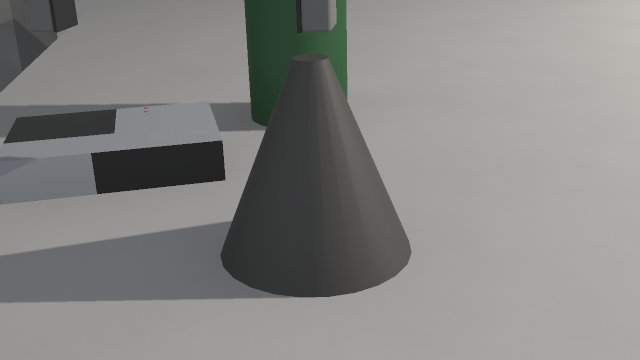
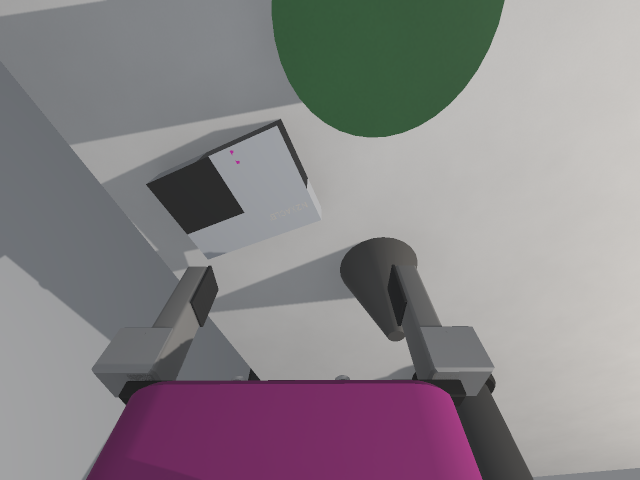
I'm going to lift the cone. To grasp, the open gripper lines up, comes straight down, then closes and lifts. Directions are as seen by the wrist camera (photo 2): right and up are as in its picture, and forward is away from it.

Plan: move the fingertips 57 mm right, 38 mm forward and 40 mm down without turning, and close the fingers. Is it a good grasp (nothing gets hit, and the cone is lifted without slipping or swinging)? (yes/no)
yes

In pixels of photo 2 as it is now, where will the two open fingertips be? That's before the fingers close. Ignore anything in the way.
(320, 328) and (459, 328)

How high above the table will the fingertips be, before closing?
59 mm
